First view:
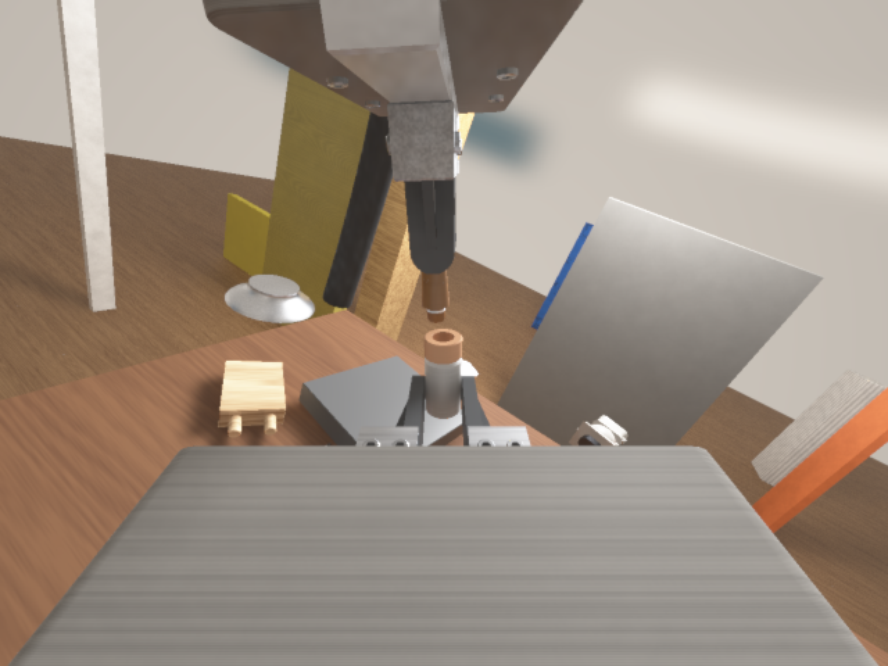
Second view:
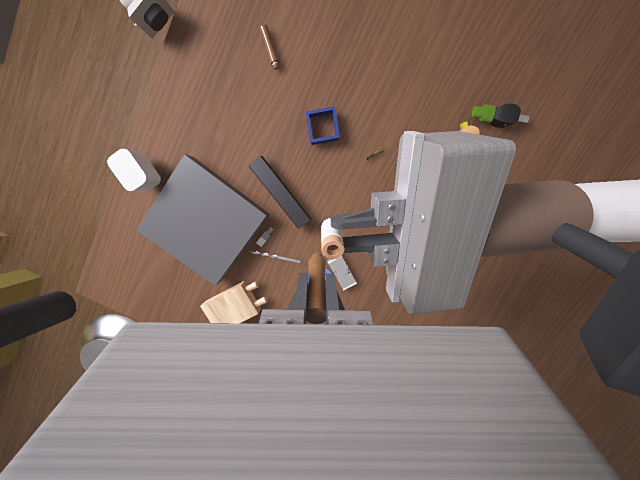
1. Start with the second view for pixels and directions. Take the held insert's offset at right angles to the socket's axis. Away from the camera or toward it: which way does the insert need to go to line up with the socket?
toward

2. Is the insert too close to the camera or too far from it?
Too far

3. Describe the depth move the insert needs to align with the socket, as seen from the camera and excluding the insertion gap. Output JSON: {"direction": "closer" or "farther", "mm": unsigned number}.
{"direction": "closer", "mm": 3}

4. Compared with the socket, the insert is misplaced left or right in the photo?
Left

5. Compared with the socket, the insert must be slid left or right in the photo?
Right

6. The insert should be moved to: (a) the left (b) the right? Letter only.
b

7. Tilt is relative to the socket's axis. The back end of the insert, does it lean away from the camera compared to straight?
Yes

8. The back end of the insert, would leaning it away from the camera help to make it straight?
No
